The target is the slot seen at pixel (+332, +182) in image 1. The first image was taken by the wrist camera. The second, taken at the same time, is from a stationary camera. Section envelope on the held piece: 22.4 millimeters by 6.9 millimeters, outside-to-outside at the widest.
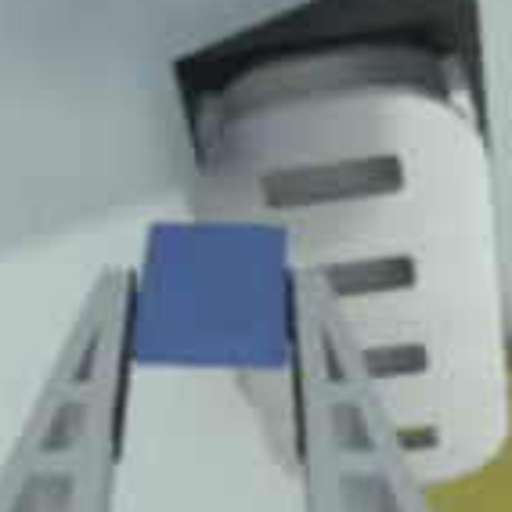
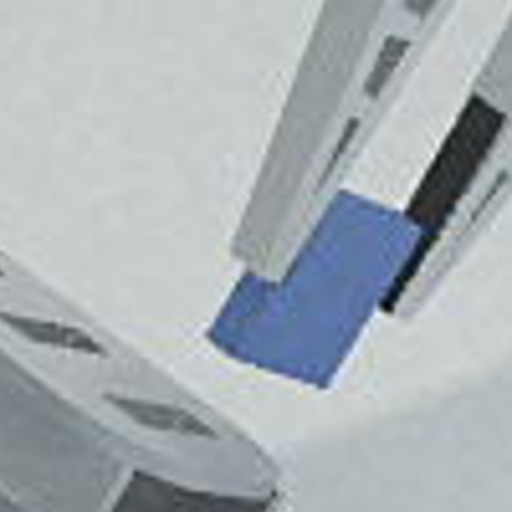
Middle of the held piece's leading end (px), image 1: (217, 239)
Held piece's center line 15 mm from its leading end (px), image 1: (213, 301)
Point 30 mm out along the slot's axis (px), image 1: (341, 302)
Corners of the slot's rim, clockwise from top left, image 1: (259, 172), (400, 152), (405, 191), (267, 210)
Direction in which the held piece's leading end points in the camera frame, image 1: [0.04, -0.56, 0.83]
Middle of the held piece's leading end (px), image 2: (265, 363)
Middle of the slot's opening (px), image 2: (162, 416)
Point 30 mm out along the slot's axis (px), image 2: (278, 223)
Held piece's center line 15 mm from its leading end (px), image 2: (322, 269)
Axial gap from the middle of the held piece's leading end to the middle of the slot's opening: 10.1 mm
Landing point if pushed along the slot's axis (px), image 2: (227, 426)
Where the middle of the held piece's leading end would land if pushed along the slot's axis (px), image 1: (220, 202)
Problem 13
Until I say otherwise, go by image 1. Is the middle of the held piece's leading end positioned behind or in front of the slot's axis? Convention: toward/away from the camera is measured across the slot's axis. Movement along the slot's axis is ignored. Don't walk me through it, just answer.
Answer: Behind
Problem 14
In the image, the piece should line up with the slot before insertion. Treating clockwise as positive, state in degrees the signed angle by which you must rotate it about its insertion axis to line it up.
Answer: -11°
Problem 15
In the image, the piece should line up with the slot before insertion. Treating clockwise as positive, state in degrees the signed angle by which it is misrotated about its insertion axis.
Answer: +11°
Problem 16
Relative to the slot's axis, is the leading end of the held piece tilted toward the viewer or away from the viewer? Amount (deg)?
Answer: 0°
